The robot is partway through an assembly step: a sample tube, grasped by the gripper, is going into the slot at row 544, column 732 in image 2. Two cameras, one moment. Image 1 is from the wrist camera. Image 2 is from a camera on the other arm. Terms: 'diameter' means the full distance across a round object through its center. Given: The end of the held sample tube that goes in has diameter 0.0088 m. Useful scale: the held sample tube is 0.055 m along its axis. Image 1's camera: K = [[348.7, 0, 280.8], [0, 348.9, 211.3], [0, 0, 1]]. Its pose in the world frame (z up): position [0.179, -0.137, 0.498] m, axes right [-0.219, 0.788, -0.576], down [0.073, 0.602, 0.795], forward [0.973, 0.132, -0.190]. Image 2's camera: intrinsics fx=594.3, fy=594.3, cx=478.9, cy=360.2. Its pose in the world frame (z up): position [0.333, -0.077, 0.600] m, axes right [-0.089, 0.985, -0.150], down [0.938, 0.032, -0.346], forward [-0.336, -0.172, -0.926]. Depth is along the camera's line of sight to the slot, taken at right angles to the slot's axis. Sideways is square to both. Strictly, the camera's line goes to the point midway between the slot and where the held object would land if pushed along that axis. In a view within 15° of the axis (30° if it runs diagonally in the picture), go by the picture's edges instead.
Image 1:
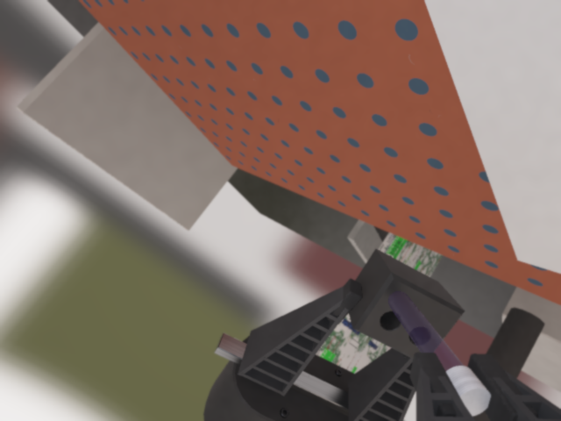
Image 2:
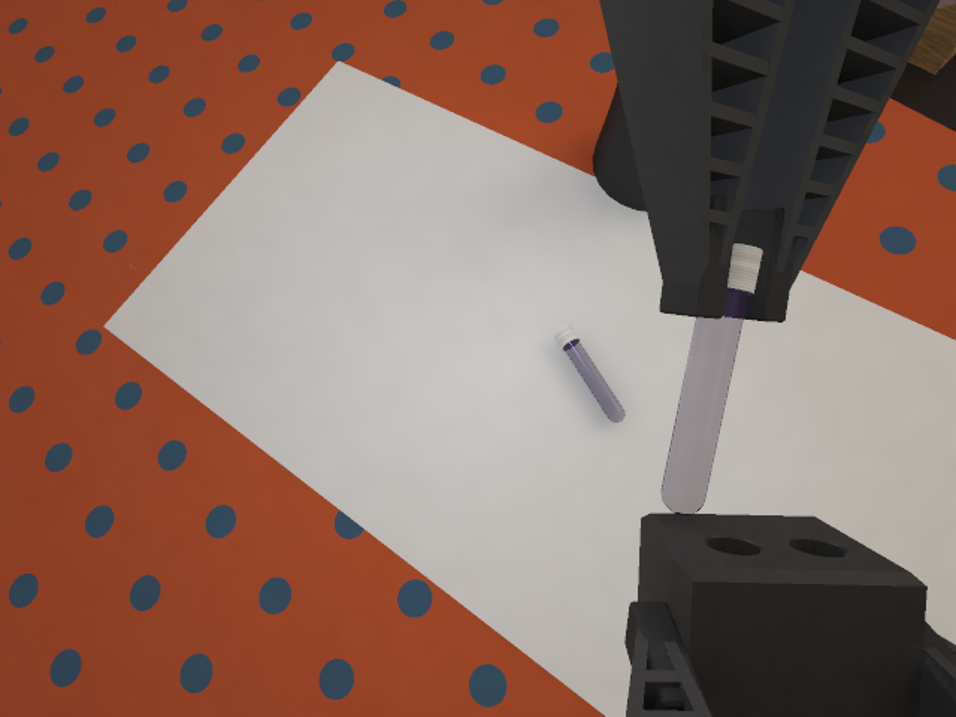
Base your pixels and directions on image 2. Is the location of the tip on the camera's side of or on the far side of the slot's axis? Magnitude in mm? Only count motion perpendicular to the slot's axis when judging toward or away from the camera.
far side, 9 mm
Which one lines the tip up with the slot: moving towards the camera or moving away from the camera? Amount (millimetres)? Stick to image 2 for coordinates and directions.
towards, 9 mm
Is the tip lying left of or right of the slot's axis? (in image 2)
left
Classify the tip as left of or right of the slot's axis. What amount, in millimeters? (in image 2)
left, 10 mm
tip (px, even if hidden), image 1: [394, 296]
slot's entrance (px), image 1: [390, 321]
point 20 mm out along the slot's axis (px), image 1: [404, 349]
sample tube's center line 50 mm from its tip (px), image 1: [463, 388]
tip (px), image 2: [679, 513]
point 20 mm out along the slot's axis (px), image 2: [738, 438]
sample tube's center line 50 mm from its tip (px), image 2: [729, 272]
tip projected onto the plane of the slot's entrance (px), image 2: [678, 522]
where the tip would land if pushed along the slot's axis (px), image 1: [393, 293]
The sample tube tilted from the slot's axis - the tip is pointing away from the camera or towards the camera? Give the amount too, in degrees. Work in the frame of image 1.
towards, 8 degrees
